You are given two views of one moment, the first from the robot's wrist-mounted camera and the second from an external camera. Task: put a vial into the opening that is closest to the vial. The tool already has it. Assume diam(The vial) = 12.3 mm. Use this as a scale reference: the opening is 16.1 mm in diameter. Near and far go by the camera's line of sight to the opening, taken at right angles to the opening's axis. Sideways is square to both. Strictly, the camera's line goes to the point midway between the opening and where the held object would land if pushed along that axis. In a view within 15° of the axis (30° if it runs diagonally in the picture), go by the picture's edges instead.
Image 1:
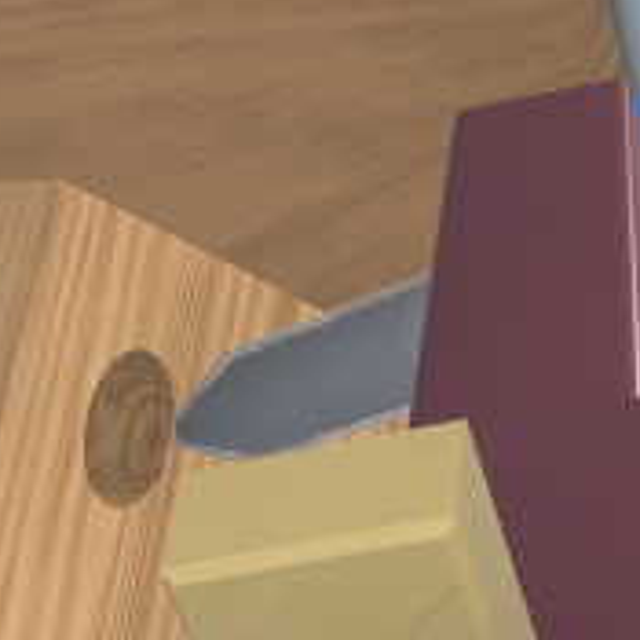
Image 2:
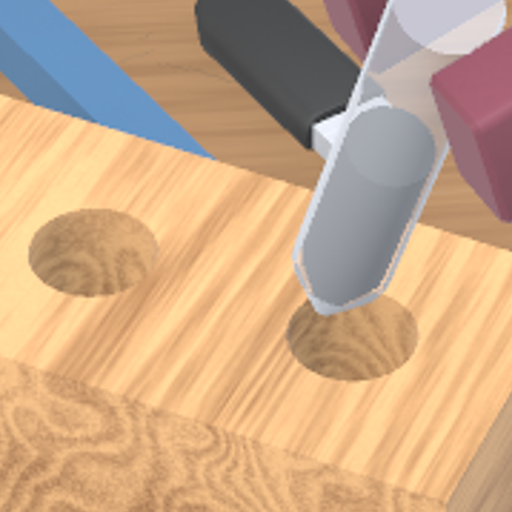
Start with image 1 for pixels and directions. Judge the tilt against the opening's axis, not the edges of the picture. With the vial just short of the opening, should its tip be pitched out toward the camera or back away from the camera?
Out toward the camera

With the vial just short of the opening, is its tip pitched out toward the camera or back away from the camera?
Back away from the camera

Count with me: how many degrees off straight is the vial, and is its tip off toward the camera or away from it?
16 degrees, away from the camera.

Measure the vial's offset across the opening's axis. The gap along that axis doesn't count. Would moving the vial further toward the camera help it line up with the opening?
Yes

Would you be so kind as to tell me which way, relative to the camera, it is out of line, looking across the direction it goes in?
Away from the camera

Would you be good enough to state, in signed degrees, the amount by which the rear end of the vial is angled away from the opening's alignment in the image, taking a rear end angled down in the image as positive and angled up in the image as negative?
-14°

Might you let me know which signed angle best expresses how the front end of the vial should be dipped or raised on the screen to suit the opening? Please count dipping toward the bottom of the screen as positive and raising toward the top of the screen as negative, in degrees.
-14°

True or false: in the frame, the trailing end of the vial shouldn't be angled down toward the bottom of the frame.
False
